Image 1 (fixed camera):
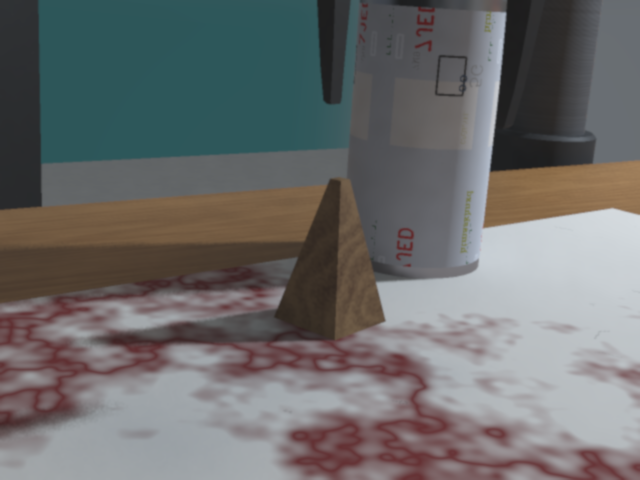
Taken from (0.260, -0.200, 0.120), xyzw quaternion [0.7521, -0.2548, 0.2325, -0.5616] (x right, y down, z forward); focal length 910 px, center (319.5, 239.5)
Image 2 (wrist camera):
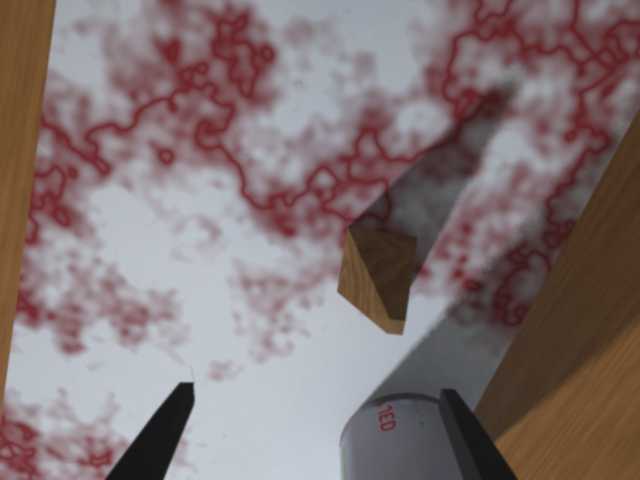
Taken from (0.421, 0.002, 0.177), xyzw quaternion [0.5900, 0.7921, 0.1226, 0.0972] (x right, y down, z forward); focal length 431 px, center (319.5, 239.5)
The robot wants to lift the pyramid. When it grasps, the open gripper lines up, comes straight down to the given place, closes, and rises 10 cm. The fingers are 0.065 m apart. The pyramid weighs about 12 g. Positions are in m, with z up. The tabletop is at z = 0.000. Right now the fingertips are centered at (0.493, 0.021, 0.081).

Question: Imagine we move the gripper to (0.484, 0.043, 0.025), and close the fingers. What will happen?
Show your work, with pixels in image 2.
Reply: Open fingertips: (295, 294) and (463, 299)
Their height above the table: 0.025 m
Way in: clear.
The fingers overlap it by 0.030 m from their tips.
Width at the pads: 0.019 m
Once gripped, the pads press on it about 15° from head-on.
Weight: about 12 g
Center of mass: (381, 279), 0.004 m horizontally from the middle of where it's gripped
The pads can hold that.
Answer: It's held firmly, and lifts cleanly.

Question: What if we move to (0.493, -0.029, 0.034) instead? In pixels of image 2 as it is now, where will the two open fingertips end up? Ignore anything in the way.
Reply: (94, 272) and (275, 277)

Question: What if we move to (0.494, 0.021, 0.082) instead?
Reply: (192, 397) and (439, 403)

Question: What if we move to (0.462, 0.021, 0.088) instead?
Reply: (212, 301) and (496, 308)
